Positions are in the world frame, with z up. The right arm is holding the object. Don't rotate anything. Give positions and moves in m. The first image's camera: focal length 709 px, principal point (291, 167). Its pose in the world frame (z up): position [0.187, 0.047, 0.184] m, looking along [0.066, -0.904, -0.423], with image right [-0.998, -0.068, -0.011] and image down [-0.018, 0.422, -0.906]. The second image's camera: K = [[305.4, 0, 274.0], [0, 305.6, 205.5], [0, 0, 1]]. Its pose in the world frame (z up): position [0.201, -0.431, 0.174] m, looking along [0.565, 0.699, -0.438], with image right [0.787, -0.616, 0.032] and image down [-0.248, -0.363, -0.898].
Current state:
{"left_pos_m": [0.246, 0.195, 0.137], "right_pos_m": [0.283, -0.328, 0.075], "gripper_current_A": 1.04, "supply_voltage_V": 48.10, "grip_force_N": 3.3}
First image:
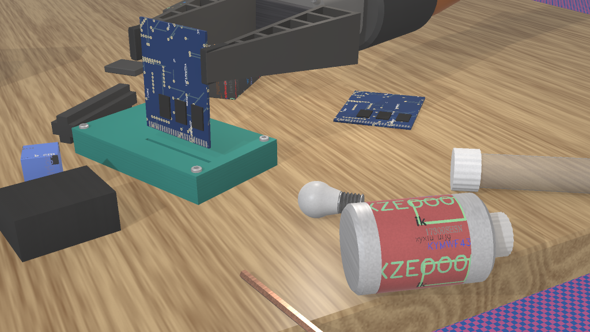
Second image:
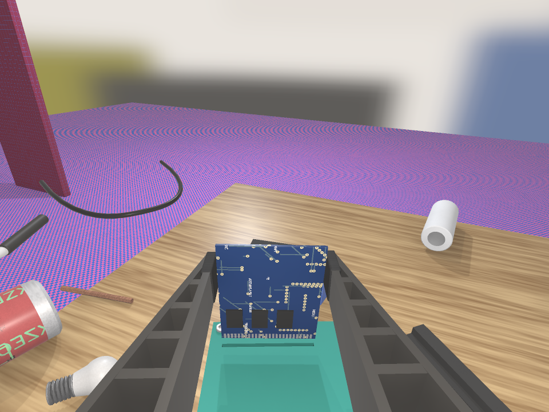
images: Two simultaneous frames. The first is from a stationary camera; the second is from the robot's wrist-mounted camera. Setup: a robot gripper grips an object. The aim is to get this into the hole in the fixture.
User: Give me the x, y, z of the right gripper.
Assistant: [0.283, -0.328, 0.075]
